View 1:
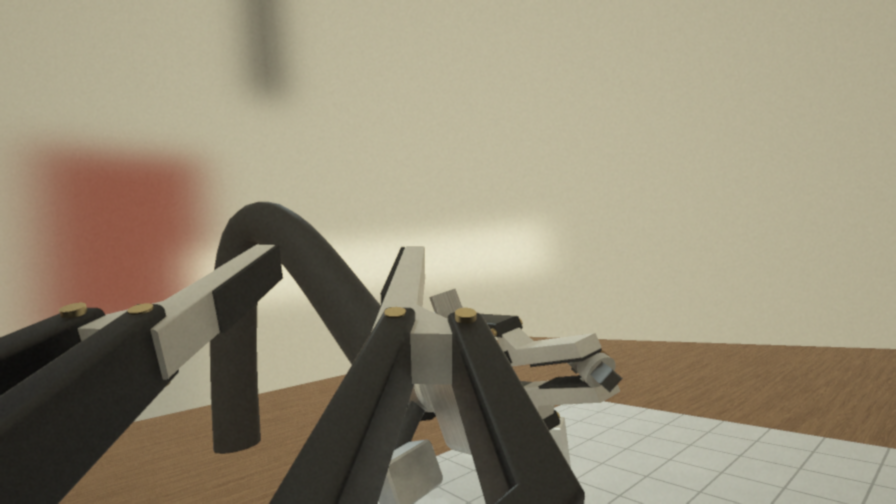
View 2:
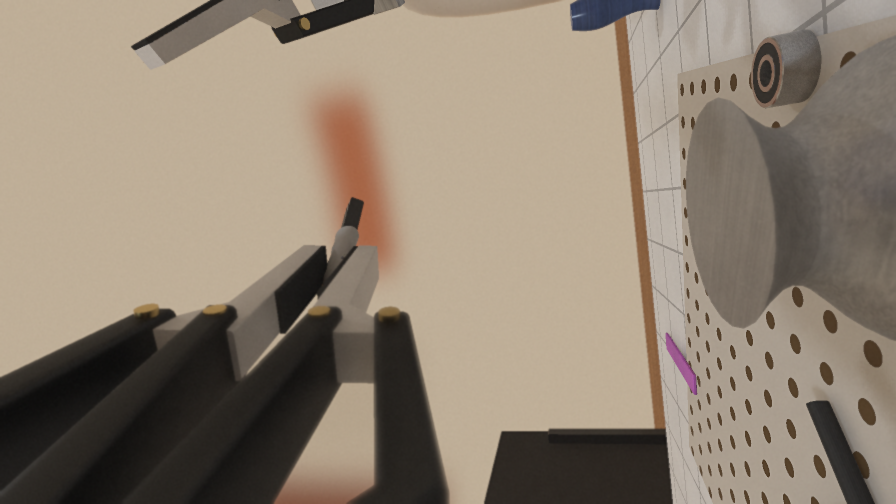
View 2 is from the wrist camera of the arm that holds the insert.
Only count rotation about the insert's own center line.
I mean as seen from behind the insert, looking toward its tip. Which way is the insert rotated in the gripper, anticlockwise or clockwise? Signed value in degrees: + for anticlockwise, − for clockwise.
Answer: -27
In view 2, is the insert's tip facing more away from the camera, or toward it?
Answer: Away
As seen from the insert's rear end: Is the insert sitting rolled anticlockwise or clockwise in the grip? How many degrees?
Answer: Clockwise, 27°
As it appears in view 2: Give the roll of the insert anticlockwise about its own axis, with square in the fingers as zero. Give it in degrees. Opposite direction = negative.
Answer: -27
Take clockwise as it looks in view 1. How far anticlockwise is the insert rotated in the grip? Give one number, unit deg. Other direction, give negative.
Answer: +27
